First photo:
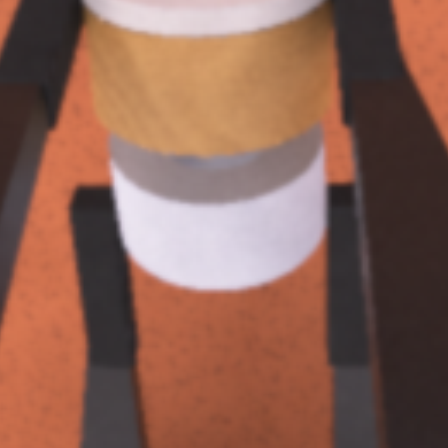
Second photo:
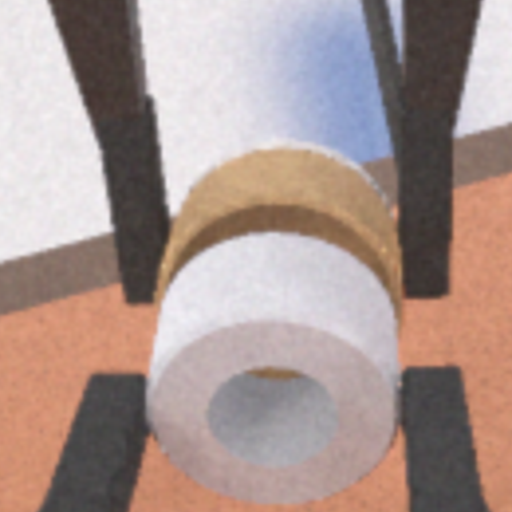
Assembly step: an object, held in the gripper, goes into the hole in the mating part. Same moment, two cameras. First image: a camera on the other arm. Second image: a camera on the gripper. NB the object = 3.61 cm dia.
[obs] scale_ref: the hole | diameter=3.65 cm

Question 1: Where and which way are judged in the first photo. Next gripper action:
Tilt the object's rear end 7° toward the viewer, pivoting on its leading end. Then push it straight in.
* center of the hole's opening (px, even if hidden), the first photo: (213, 96)
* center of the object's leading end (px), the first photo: (215, 136)
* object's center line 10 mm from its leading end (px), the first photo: (219, 181)
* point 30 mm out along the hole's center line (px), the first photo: (222, 243)
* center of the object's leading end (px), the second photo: (277, 333)
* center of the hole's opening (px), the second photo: (279, 309)
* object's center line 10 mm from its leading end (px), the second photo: (275, 374)
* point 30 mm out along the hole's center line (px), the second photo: (269, 414)
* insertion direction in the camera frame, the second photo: [-0.02, -0.36, 0.93]
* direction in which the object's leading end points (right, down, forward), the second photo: [-0.03, -0.47, 0.88]
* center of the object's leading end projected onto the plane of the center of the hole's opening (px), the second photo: (279, 309)
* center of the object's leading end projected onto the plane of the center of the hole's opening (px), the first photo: (213, 96)

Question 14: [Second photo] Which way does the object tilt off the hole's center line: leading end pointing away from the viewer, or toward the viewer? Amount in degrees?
toward, 7°

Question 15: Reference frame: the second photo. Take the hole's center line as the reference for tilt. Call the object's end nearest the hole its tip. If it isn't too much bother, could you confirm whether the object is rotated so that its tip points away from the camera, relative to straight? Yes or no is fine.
No
